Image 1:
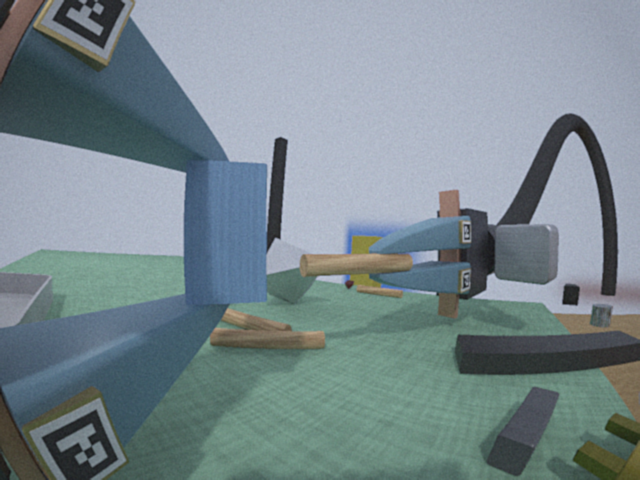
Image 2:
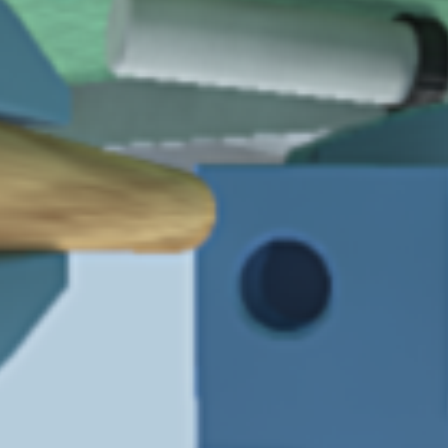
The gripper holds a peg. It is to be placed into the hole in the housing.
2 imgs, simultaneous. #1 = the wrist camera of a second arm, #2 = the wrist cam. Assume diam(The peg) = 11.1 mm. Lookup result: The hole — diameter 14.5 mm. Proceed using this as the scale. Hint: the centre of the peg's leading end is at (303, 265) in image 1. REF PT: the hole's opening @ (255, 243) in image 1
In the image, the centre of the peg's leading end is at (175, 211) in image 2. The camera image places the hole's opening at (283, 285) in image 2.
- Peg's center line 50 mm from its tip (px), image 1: (384, 263)
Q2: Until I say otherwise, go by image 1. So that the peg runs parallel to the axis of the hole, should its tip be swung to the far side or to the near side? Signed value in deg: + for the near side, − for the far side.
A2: -3
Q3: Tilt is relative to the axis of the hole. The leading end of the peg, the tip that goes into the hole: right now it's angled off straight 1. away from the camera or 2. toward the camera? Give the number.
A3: 2
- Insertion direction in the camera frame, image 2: [-0.02, 0.03, 1.00]
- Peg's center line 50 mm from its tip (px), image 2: (16, 189)
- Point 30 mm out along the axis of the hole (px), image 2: (249, 297)
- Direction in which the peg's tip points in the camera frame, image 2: [0.04, 0.05, 1.00]
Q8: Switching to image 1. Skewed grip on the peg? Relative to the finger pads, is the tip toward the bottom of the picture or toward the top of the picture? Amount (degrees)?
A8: Up, 2°
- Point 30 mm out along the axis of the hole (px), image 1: (321, 243)
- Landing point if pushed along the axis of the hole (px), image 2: (214, 213)
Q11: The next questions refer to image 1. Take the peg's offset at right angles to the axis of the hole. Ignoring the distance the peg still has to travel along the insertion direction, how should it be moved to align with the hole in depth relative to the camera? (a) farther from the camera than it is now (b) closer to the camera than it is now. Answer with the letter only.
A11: b
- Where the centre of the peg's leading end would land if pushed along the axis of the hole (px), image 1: (252, 266)
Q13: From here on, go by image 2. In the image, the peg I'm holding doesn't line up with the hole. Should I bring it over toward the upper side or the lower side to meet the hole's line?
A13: lower
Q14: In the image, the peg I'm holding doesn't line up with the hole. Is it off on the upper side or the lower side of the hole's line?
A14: upper
